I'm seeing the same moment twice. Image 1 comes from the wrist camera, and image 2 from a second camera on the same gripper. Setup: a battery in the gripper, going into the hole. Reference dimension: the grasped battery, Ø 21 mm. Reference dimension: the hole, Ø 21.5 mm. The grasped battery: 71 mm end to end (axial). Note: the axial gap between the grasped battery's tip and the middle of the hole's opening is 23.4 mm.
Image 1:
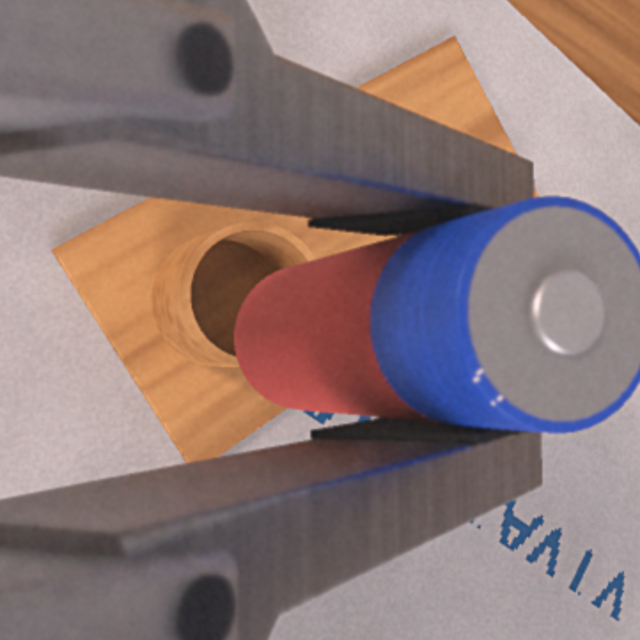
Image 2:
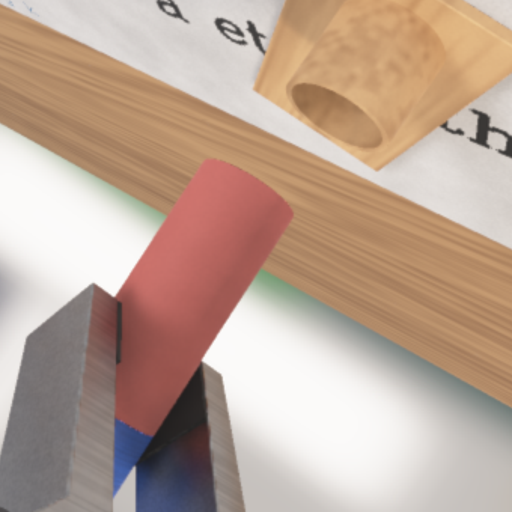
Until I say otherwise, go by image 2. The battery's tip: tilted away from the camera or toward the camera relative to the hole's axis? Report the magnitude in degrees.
away, 1°

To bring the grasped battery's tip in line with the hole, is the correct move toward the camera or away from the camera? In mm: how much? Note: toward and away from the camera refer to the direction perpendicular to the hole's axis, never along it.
away, 4 mm

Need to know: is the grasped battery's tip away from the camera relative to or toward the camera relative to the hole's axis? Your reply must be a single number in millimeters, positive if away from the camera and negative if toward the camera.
-4

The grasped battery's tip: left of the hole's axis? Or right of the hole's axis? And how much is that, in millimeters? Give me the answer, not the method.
left, 6 mm

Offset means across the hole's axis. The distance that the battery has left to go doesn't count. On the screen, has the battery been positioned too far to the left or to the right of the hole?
It has been positioned too far to the left.
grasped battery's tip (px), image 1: [305, 337]
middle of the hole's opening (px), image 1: [255, 294]
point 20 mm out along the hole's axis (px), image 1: [298, 287]
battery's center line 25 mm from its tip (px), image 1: [370, 330]
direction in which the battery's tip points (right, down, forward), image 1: [-0.50, 0.11, 0.86]
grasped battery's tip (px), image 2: [248, 188]
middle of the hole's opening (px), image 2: [335, 116]
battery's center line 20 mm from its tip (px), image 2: [194, 272]
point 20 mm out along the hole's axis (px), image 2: [281, 195]
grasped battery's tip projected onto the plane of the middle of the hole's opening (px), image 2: [314, 93]
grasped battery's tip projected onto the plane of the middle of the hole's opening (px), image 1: [254, 338]
